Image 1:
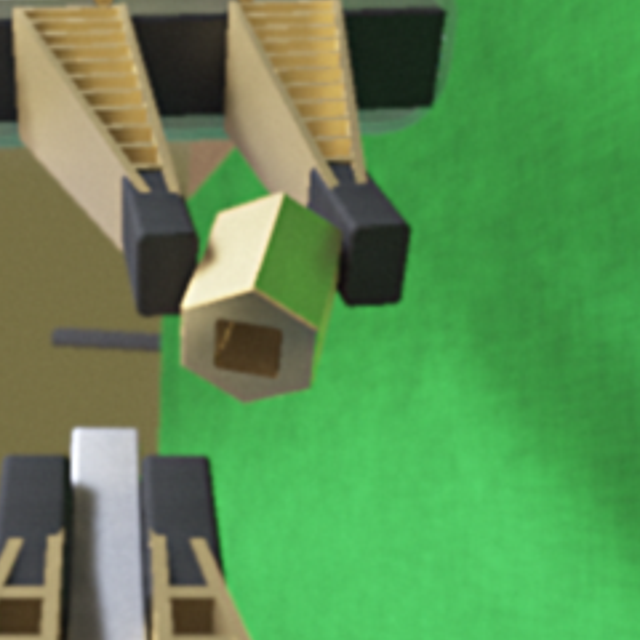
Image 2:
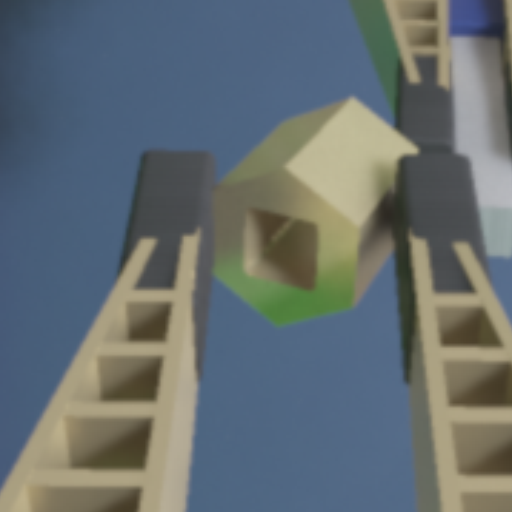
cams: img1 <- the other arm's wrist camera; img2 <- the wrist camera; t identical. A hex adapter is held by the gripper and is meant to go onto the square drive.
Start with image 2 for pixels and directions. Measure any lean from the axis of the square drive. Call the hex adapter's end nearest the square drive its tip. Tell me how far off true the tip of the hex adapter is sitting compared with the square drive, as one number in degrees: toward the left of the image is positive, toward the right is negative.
-16.6°
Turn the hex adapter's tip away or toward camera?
toward
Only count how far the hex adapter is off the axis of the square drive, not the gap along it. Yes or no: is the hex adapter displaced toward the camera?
Yes
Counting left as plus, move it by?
-20.0 mm
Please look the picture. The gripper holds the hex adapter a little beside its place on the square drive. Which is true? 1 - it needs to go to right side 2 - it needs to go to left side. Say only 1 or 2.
1
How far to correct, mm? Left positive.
-20.0 mm
